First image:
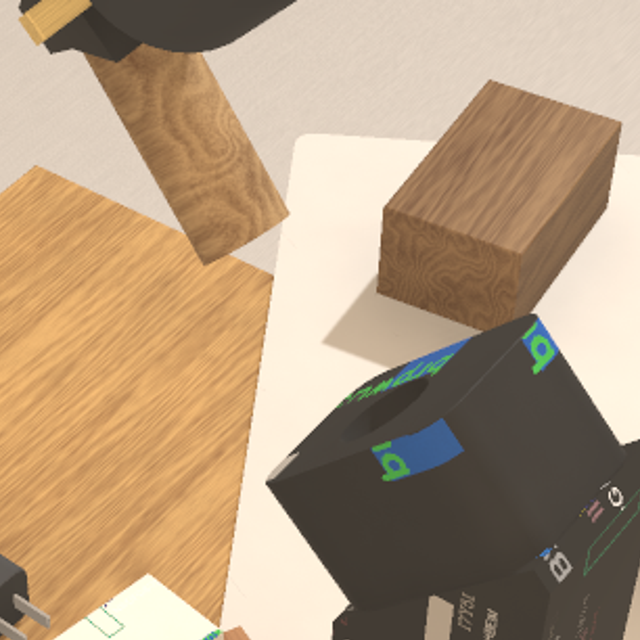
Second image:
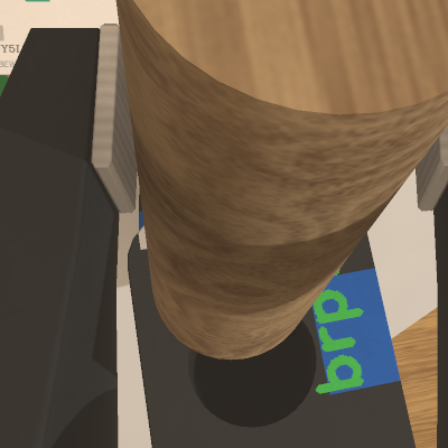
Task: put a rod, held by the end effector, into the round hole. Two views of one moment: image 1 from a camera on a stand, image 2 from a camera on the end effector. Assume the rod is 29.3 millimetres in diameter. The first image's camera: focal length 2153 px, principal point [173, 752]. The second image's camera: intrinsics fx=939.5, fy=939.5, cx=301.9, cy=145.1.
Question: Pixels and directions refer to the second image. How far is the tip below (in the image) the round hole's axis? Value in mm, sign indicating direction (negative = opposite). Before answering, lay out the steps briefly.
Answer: Tip at [232, 279], round hole at [252, 360]
Gap along the axis ≈ 64.4 mm
Pushed straight in, it lands at [244, 333]
Its miss has a component of 27.3 px up in the image
Scale that way ≈ 4.09 px/mm
Offset = 27.3 / 4.09 = 6.7 mm
Final answer: -6.7

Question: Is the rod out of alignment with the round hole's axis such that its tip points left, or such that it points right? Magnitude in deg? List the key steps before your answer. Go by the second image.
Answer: Tip at [232, 279]
50 mm back along its center line: [252, 203]
If it were straight, that would be at [214, 201]
The difference has a component of 37.6 px right
At about 7.43 px/mm, that's 37.6 / 7.43 = 5.1 mm
Its tail end leans asin(5.1 / 50) = 6° that way, so its tip points left
Final answer: 6° left

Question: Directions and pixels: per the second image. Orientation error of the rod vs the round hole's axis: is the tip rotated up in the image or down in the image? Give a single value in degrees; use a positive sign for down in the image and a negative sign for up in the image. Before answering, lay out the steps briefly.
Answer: Tip at [232, 279]
50 mm back along its center line: [252, 203]
If it were straight, that would be at [214, 201]
The difference has a component of 0.9 px down in the image
At about 7.13 px/mm, that's 0.9 / 7.13 = 0.1 mm
Its tail end leans asin(0.1 / 50) = 0° that way
Final answer: 0
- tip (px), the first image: [246, 239]
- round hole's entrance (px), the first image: [384, 410]
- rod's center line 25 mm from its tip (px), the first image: [203, 163]
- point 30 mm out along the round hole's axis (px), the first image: [328, 327]
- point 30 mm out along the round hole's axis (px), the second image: [248, 342]
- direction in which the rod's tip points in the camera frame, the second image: [-0.12, 0.34, 0.93]
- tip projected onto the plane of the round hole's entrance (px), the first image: [368, 417]

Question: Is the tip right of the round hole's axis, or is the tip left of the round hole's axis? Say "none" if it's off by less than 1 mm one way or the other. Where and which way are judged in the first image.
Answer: left

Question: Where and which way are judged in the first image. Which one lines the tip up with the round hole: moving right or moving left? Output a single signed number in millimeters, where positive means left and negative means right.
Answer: -5.2
